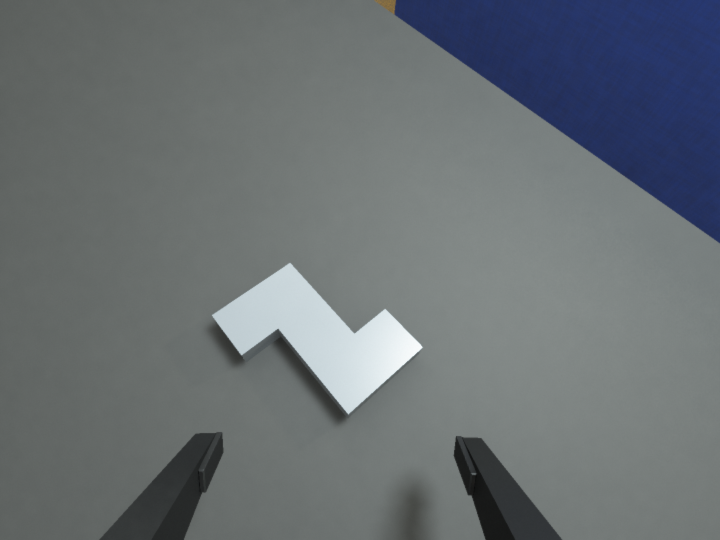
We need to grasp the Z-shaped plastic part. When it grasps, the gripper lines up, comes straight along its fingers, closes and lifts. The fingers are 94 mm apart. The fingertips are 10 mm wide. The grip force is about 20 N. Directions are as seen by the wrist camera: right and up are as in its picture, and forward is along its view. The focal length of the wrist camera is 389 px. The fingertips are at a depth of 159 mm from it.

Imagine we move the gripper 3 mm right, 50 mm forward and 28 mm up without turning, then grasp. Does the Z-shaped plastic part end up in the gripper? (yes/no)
no

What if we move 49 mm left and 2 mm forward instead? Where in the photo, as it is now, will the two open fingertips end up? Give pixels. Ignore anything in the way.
(104, 439) and (334, 443)

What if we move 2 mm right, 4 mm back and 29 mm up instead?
(224, 373) and (461, 378)
